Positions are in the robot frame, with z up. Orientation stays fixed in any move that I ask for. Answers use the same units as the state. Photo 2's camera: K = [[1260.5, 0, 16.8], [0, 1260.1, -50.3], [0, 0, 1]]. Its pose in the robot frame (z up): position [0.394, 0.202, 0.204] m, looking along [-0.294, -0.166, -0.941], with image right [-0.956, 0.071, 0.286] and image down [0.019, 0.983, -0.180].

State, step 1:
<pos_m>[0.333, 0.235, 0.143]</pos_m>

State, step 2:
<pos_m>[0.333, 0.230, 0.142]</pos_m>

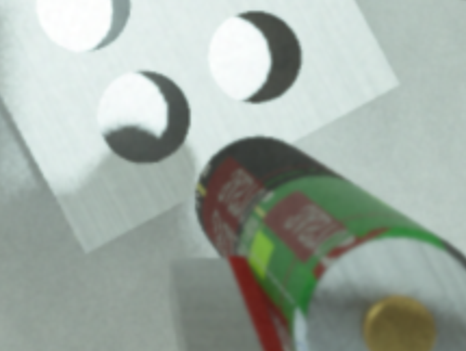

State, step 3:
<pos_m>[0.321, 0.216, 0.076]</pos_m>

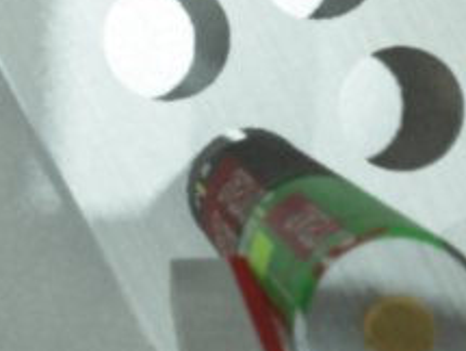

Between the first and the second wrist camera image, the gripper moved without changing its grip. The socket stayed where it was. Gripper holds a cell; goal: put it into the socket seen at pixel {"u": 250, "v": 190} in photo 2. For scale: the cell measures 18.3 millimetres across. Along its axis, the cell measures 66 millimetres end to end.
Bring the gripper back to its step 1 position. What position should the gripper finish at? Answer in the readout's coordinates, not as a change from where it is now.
[0.333, 0.235, 0.143]
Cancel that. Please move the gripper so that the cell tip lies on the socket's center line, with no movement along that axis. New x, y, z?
[0.321, 0.216, 0.076]
